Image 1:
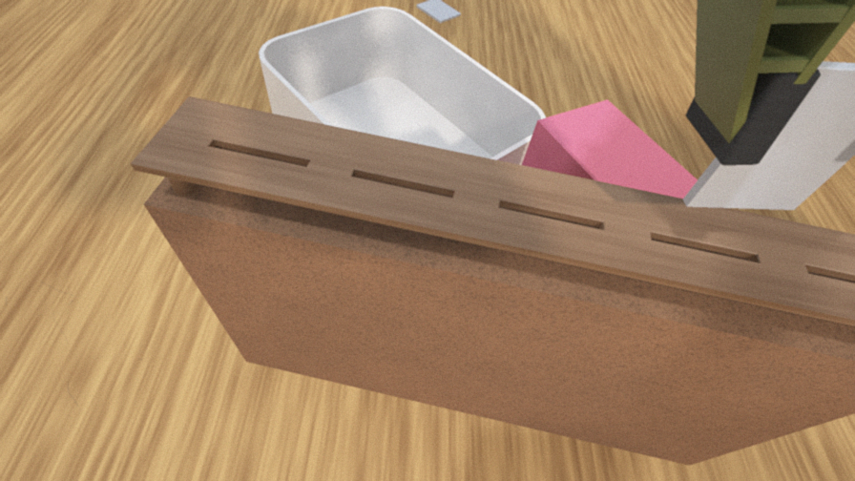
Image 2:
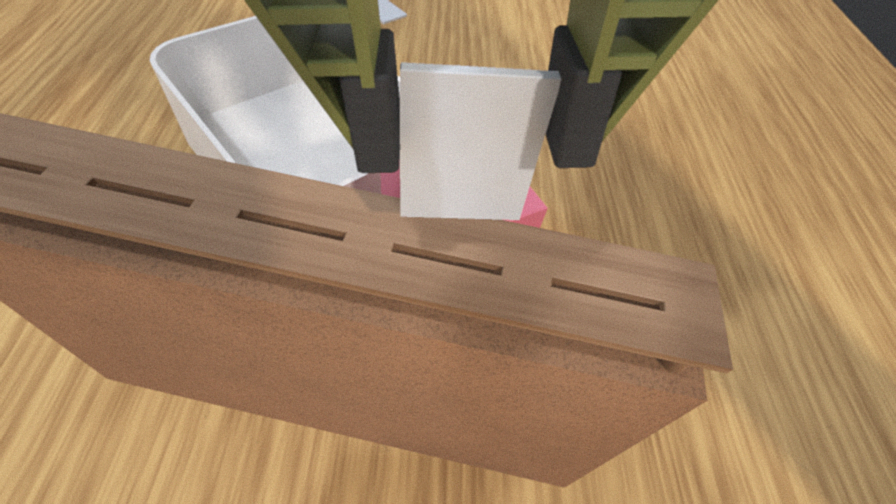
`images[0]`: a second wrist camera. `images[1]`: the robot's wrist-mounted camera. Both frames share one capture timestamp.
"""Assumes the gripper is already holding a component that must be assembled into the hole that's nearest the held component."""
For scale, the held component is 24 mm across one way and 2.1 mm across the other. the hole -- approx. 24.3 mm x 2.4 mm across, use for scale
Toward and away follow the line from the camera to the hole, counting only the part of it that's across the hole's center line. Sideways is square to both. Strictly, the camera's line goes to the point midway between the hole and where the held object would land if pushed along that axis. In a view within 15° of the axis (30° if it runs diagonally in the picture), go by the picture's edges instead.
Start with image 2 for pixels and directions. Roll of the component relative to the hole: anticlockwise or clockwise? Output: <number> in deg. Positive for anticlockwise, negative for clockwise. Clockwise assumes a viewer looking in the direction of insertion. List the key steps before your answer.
Across its leading end, its midline runs from [400, 213] to [518, 216]
Matched to the hole, that would run from [402, 203] to [518, 226]
So it's rolled about 13° anticlockwise
Answer: 13
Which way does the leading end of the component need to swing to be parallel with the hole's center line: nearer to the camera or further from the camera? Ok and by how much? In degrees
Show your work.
If it were straight, the component would be seen about 41° from end-on
It's seen about 42° from end-on
Its back end leans 42 - 41 = 1° further from the camera, so its leading end points nearer to the camera
Answer: further, 1°
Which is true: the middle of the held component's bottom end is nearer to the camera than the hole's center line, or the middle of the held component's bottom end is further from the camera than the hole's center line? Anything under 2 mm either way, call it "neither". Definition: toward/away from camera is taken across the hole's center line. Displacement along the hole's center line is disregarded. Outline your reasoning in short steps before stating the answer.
Image 2: leading end at [460, 215], hole at [447, 258]
Image 1: leading end at [737, 205], hole at [704, 246]
Let g be the gap along the axis, d the offset away from image 2's camera, and s the offset to the right in image 2
s ≈ 1.2 mm
In image 2 it looks 9.1 mm out along the axis: 0.58 g + 0.81 d - 0.01 s = 9.1
In image 1 it looks -1.3 mm across the axis (down is positive): -0.68 d + 0.74 s = -1.3
Solving: g = 11.2 mm, d = 3.2 mm
Answer: further
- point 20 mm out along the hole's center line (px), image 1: [766, 186]
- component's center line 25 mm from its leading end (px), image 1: [832, 105]
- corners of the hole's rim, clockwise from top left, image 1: [650, 231], [757, 253], [759, 262], [651, 239]
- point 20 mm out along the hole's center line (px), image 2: [456, 195]
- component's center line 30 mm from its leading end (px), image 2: [479, 82]
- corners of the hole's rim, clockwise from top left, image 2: [394, 242], [502, 266], [501, 275], [391, 251]
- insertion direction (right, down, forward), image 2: [-0.09, 0.59, 0.81]
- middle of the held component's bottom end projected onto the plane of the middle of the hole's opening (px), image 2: [454, 247]
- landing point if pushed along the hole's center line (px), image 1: [706, 236]
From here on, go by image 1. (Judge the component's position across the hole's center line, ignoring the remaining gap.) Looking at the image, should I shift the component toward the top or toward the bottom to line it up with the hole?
Shift it toward the bottom of the image.
